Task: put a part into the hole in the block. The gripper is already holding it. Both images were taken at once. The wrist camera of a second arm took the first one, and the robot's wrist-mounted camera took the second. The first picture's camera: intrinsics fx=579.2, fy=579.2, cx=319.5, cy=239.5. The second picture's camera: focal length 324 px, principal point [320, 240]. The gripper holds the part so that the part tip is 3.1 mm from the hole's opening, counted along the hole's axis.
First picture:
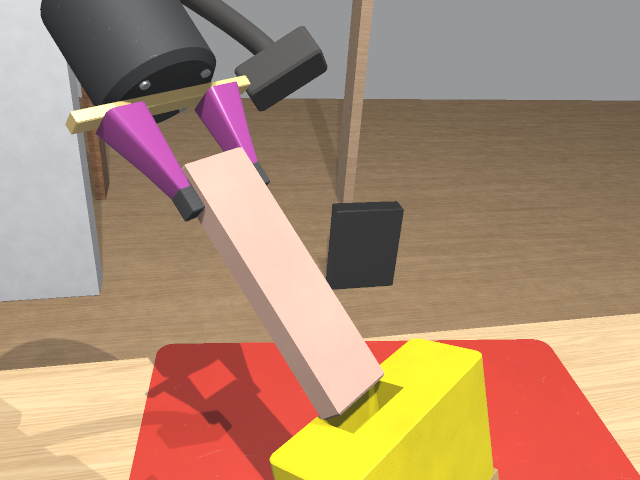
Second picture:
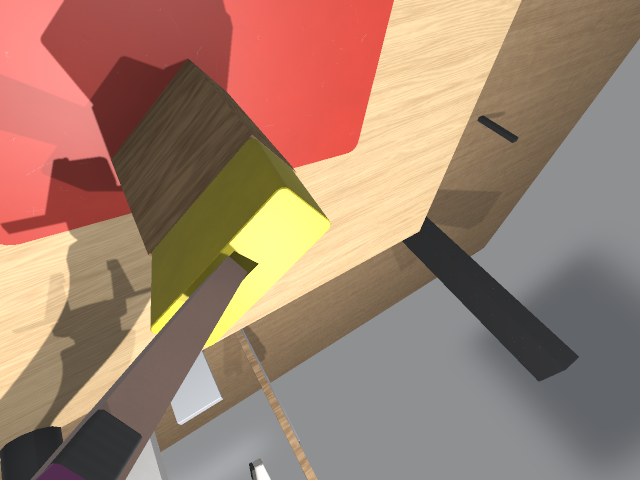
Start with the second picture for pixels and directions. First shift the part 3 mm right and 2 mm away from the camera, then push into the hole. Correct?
No. Swing the part's rear end 21° right and 22° away from the camera, pivoting on its tip. Then make that move, and push it straight in.
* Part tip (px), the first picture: [355, 397]
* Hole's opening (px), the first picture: [364, 404]
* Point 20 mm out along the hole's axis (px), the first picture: [357, 365]
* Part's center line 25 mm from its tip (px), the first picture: [325, 350]
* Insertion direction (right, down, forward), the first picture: [0.17, 0.94, 0.29]
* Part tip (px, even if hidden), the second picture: [218, 284]
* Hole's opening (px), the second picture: [224, 281]
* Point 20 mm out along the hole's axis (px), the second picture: [230, 307]
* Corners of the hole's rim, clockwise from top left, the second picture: [234, 250], [258, 263], [215, 308], [189, 299]
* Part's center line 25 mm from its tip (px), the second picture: [201, 307]
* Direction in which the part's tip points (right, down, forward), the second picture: [0.01, -0.29, 0.96]
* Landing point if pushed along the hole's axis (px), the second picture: [217, 280]
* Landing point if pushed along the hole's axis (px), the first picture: [356, 403]
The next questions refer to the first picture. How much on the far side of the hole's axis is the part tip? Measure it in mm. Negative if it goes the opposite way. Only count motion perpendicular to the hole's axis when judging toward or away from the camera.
1
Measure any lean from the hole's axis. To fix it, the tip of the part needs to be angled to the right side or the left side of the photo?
It needs to be angled to the left side.
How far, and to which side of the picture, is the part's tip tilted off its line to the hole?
22° to the right
